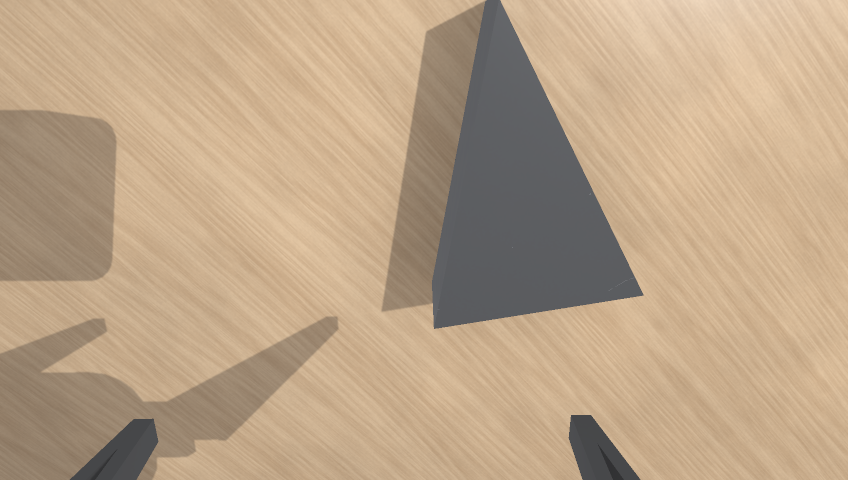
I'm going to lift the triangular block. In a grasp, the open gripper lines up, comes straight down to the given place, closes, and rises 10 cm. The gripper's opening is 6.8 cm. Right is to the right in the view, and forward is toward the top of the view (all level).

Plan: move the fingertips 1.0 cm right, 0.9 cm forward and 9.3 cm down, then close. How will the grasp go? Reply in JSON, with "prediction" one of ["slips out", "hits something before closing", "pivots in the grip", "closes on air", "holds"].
{"prediction": "hits something before closing"}

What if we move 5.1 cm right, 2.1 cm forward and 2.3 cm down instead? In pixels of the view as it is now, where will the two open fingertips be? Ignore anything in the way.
[458, 258] and [820, 255]

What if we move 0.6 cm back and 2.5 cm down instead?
[211, 375] and [538, 373]

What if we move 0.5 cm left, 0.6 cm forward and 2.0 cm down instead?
[167, 337] and [520, 334]

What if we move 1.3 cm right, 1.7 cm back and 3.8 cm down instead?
[291, 383] and [581, 381]

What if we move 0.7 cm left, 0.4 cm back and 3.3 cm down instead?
[192, 344] and [502, 341]

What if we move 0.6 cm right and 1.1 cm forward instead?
[181, 372] and [612, 368]

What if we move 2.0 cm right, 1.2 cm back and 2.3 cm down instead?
[307, 405] and [634, 402]
